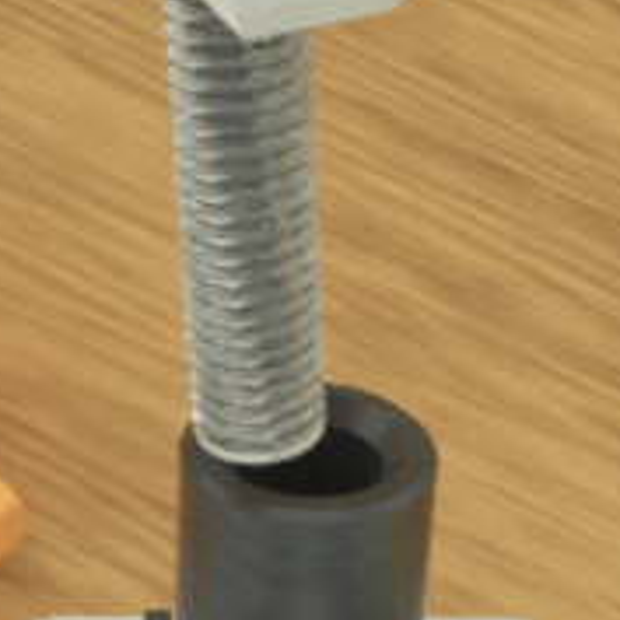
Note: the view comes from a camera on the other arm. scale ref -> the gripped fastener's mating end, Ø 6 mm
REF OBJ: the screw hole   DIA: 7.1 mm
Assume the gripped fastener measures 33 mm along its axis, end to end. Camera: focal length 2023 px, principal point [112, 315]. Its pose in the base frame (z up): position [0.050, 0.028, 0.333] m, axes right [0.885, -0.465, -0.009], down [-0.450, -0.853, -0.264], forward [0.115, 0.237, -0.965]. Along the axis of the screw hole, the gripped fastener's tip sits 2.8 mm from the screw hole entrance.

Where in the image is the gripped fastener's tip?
[259, 428]

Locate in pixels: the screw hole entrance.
[308, 442]

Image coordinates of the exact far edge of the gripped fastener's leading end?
[261, 392]

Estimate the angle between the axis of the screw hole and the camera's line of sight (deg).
57.7

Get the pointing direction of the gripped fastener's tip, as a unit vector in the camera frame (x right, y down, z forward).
[0.08, 0.86, 0.51]

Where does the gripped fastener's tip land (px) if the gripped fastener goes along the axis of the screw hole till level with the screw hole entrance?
[256, 480]

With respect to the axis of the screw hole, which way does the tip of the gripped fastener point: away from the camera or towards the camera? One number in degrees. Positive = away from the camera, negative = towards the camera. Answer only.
2.1

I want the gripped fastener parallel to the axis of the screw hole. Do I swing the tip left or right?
Left

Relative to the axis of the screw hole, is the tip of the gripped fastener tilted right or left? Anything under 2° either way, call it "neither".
Right

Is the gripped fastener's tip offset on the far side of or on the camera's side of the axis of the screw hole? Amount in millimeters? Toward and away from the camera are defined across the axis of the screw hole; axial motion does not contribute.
3.5 mm to the camera's side

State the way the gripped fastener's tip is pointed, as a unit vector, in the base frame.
[-0.26, -0.65, -0.72]

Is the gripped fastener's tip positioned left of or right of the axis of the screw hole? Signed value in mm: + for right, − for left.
-2.3

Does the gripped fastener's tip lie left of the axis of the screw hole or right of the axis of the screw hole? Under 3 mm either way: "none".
none

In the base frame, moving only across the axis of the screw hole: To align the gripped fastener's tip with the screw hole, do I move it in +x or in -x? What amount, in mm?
3.3 mm +x

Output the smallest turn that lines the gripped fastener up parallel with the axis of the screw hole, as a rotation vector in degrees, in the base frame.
[0, 4, -3]

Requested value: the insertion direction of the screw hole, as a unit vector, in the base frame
[-0.34, -0.63, -0.70]
